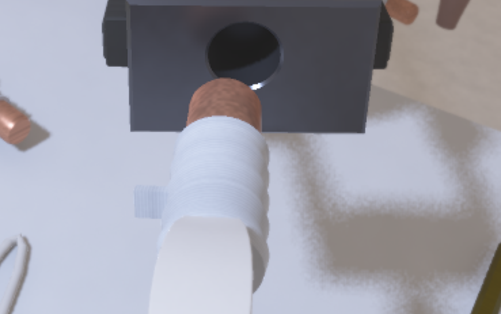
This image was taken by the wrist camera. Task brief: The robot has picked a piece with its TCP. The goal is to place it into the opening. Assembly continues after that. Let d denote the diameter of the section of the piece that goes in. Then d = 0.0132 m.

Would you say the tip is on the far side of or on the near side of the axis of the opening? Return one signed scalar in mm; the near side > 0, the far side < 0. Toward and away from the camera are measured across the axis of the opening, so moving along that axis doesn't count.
-1.9
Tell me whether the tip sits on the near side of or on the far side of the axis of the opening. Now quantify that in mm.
1.9 mm to the far side
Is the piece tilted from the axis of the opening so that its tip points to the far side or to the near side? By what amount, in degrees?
1 degree to the near side
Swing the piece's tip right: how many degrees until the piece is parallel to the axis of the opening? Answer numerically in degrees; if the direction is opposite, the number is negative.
-4
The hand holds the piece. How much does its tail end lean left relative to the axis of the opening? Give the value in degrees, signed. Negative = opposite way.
4
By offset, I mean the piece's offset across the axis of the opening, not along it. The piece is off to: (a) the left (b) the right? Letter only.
a
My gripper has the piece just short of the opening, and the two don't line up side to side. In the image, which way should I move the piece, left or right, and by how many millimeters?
Right, 4.2 mm
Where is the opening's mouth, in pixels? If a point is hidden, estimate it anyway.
(244, 56)
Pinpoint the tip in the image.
(225, 104)
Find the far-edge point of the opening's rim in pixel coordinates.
(246, 87)
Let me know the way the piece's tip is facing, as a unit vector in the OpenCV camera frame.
[0.08, -0.48, 0.87]
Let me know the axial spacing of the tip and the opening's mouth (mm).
14.0
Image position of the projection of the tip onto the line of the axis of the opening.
(248, 93)
